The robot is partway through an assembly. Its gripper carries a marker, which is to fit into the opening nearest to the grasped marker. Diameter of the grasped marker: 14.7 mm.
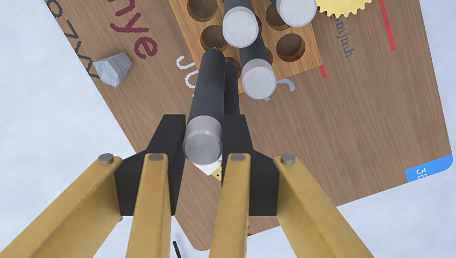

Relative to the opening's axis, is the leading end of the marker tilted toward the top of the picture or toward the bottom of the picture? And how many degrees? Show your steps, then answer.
Leading end at (214, 47)
50 mm back along its center line: (212, 68)
If it were straight, that would be at (212, 68)
The difference has a component of 0.0 px toward the top of the picture
At about 1.65 px/mm, that's 0.0 / 1.65 = 0.0 mm
Its tail end leans asin(0.0 / 50) = 0° that way
So: 0°
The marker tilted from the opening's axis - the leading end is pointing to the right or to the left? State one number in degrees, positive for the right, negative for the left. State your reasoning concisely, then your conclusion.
Leading end at (214, 47)
50 mm back along its center line: (212, 68)
If it were straight, that would be at (212, 68)
The difference has a component of 0.0 px to the right
At about 1.71 px/mm, that's 0.0 / 1.71 = 0.0 mm
Its tail end leans asin(0.0 / 50) = 0° that way
So: 0
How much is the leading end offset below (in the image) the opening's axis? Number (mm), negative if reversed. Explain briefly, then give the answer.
Leading end at (214, 47), opening at (215, 39)
Gap along the axis ≈ 7.7 mm
Pushed straight in, it lands at (215, 45)
Its miss has a component of 5.3 px toward the bottom of the picture
Scale that way ≈ 1.4 px/mm
Offset = 5.3 / 1.4 = 3.8 mm
So: 3.8
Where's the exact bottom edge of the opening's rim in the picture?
(215, 54)
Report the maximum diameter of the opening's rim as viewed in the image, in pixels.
30
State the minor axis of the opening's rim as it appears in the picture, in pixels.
29
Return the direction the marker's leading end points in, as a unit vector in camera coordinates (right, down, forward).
[0.00, -0.43, 0.90]
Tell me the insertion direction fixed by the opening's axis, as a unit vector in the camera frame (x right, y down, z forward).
[0.00, -0.43, 0.90]
